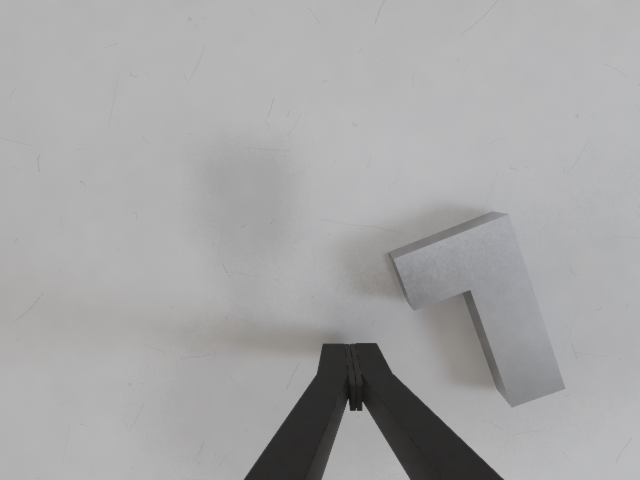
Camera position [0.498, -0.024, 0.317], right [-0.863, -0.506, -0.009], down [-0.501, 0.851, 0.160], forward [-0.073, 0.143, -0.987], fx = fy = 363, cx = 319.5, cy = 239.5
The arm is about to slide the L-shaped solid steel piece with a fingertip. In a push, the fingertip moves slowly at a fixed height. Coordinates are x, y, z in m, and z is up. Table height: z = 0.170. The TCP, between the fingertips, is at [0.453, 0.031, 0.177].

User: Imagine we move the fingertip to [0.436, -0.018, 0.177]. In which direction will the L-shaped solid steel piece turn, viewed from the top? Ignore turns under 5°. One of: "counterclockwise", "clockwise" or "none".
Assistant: clockwise

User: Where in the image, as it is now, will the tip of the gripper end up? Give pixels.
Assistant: [451, 274]

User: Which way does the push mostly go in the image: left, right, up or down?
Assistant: right

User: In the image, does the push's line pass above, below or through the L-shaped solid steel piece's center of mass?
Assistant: Above it

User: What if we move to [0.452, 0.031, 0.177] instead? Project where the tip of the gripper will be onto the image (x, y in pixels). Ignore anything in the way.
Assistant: [351, 355]
